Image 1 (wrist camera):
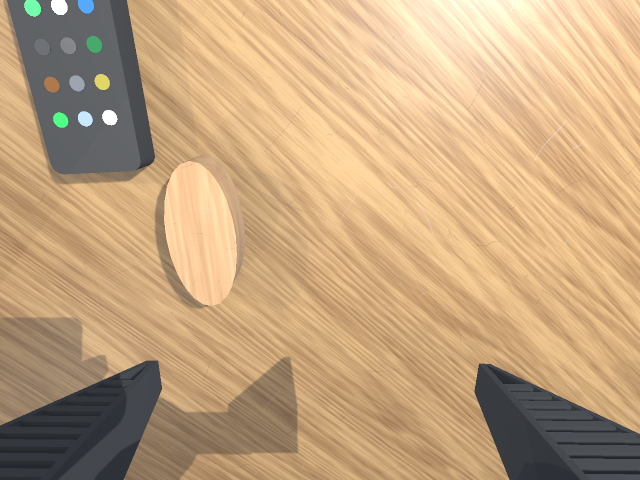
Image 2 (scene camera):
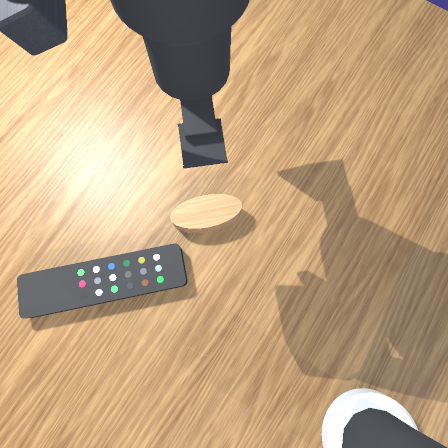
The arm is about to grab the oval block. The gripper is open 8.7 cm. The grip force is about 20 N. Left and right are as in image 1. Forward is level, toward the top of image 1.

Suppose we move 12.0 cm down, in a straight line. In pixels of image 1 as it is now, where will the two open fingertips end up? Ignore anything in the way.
(242, 236) and (397, 237)

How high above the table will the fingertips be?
0.8 cm

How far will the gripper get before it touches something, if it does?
About 10.3 cm

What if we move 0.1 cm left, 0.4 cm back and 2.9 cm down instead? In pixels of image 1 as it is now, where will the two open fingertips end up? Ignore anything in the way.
(190, 329) and (440, 332)

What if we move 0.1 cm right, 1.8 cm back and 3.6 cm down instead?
(207, 351) and (438, 354)

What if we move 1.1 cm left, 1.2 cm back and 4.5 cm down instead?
(179, 326) and (402, 328)

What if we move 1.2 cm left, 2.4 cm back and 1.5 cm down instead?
(150, 407) and (414, 409)

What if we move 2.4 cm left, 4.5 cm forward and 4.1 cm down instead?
(118, 184) and (377, 187)
